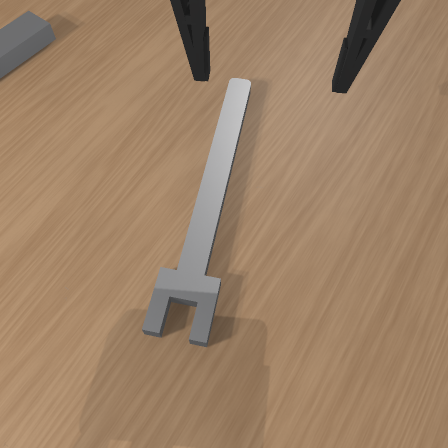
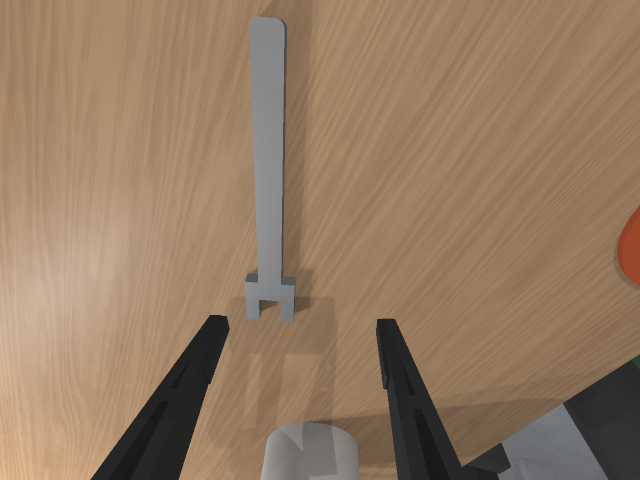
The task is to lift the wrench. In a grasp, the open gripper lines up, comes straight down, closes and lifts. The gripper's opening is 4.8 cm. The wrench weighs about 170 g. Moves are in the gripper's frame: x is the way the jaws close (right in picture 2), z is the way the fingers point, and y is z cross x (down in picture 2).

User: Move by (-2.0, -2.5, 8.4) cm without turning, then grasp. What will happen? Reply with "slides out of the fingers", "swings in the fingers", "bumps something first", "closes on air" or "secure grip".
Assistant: secure grip

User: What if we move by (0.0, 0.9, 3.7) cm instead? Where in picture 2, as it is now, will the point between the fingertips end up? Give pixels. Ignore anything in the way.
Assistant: (310, 273)

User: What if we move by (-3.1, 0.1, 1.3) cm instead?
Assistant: (219, 295)

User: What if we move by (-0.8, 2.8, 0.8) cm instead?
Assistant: (287, 358)

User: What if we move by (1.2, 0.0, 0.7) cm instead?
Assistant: (337, 308)

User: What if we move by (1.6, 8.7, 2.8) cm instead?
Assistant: (344, 399)

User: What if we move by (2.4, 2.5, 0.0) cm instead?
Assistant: (370, 373)
